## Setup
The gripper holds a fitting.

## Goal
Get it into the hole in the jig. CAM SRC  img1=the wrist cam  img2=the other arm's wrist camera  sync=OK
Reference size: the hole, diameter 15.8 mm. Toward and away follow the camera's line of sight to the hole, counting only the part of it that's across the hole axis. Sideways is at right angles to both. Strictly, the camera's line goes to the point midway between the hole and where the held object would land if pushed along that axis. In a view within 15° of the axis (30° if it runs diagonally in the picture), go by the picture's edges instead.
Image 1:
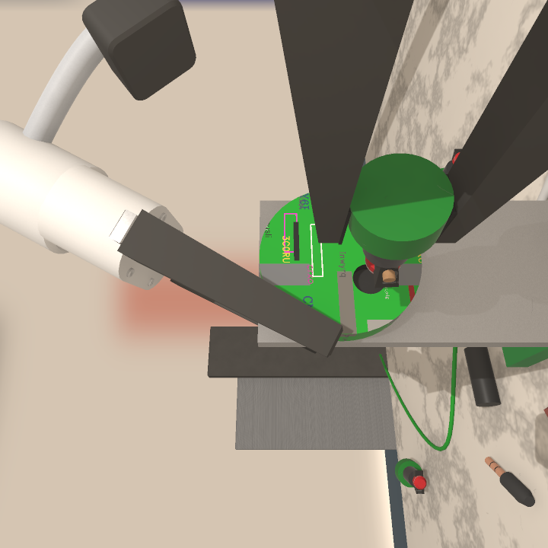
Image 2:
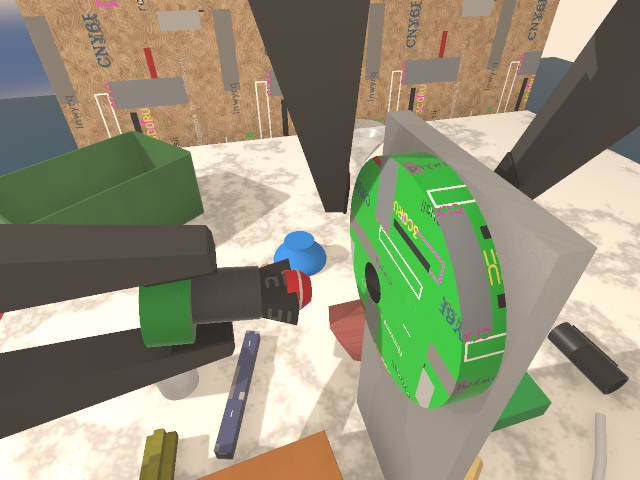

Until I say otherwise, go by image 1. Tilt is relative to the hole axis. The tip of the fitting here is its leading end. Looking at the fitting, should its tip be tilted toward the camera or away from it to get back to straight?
toward
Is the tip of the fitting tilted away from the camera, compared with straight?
Yes
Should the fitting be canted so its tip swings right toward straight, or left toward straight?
Left
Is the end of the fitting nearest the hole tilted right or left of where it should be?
right
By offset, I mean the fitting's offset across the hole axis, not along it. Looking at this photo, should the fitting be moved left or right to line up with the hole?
It should be moved left.
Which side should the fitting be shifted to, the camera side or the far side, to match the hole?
The far side, 2.8 mm.
